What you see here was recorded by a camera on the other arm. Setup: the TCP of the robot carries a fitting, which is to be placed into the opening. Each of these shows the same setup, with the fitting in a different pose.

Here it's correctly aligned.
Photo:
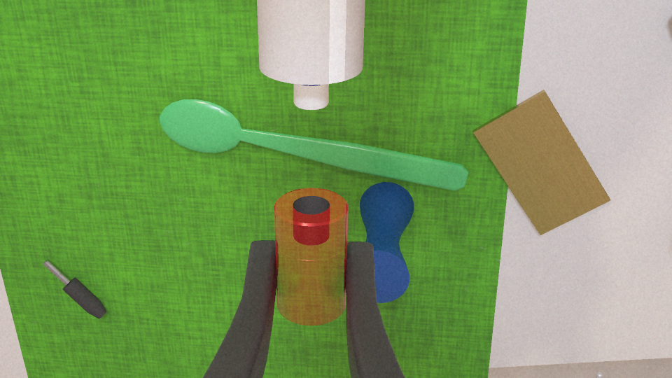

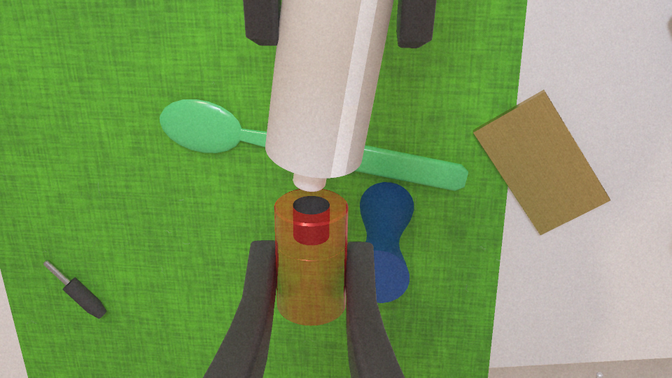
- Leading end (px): (309, 182)
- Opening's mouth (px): (311, 204)
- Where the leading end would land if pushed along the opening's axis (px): (309, 204)

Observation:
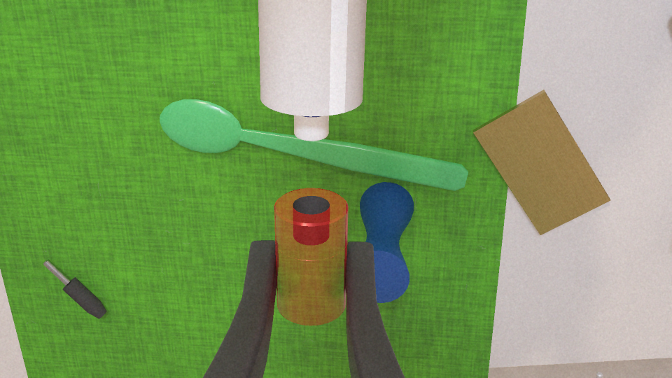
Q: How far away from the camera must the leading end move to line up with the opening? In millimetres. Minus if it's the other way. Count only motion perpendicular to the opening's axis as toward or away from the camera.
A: 1.3
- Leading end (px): (311, 134)
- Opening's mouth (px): (311, 204)
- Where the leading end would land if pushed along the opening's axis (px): (311, 208)

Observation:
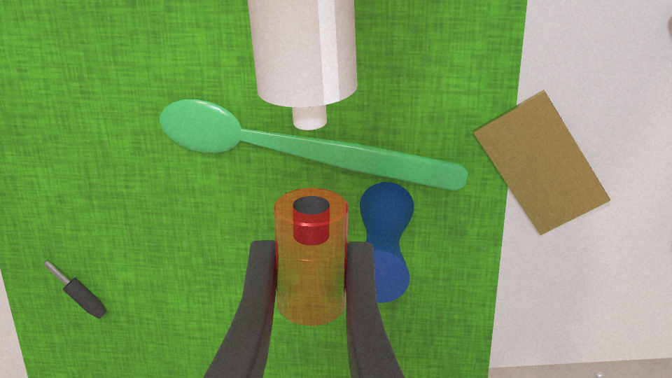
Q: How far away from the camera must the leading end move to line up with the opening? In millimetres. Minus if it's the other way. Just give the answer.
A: -2.6
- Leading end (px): (310, 123)
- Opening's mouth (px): (311, 204)
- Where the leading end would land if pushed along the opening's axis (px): (310, 198)

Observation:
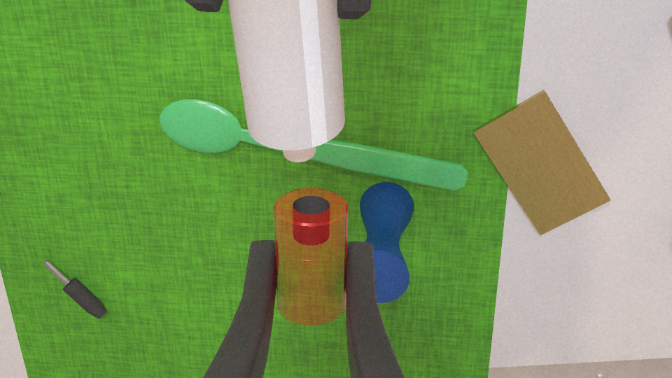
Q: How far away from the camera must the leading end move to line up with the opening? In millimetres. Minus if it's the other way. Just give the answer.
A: -3.6
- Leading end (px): (299, 153)
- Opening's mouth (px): (311, 204)
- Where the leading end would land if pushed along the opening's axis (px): (300, 195)

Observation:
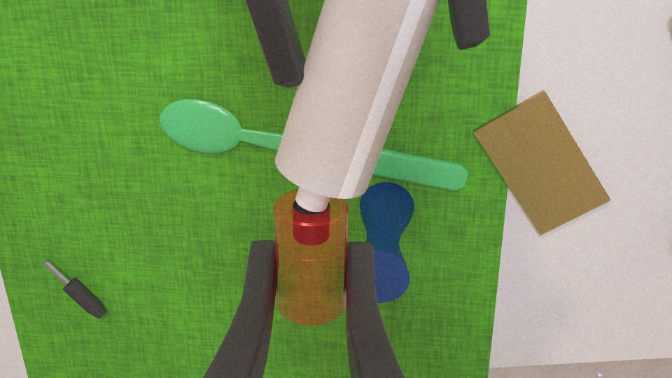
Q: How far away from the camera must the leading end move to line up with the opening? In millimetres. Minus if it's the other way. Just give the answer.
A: 1.2
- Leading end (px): (310, 203)
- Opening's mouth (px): (311, 204)
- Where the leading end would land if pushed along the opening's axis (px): (310, 208)

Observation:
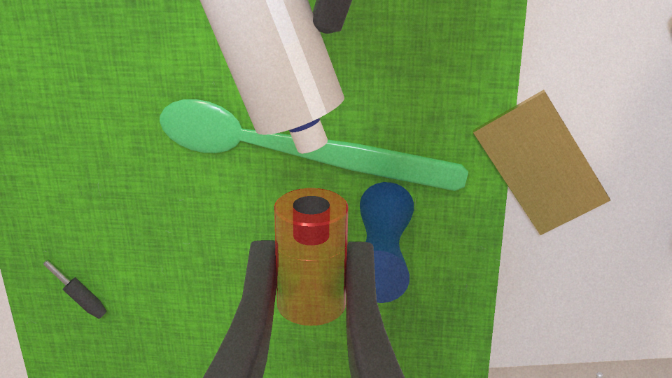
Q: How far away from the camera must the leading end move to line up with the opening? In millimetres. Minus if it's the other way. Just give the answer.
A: -5.6
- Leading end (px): (313, 146)
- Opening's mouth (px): (311, 204)
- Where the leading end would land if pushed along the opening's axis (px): (313, 190)

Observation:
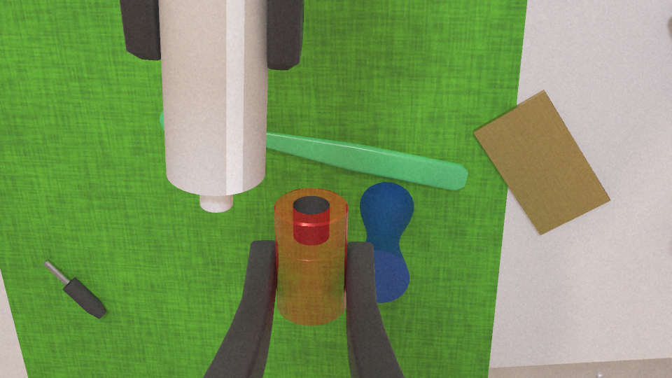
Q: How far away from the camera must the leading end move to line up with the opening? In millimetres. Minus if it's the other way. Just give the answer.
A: 0.7
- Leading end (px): (216, 204)
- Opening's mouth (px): (311, 204)
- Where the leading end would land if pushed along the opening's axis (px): (216, 210)
